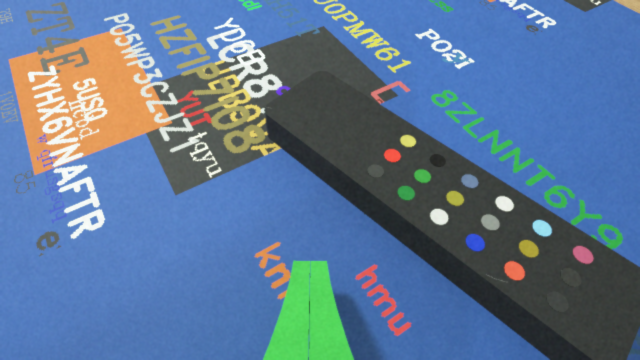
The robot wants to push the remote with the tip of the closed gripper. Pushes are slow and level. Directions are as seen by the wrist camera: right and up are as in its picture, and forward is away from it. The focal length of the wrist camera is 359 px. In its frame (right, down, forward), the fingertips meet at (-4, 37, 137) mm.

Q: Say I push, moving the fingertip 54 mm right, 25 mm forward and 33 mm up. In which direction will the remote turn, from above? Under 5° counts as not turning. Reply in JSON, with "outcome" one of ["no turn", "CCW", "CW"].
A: {"outcome": "no turn"}
